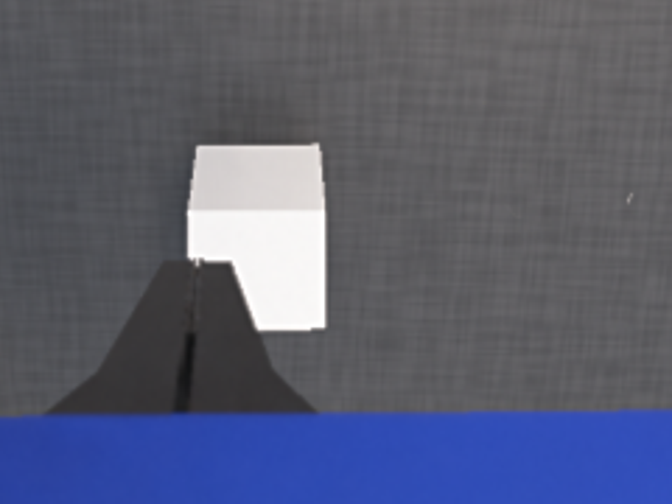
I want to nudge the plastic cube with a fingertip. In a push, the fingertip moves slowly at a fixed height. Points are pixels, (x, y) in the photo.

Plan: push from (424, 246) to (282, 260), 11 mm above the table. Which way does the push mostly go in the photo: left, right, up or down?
left

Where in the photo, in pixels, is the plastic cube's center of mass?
(258, 233)

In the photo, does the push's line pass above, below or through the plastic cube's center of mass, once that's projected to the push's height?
Below it

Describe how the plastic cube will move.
It slides, and turns clockwise by about 35° (seen from above).
